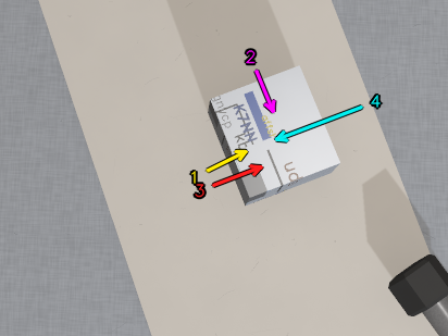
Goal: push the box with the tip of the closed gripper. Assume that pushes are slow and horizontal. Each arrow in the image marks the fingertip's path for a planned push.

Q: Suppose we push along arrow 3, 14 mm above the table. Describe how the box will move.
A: It slides, and turns counterclockwise by about 15° (seen from above).
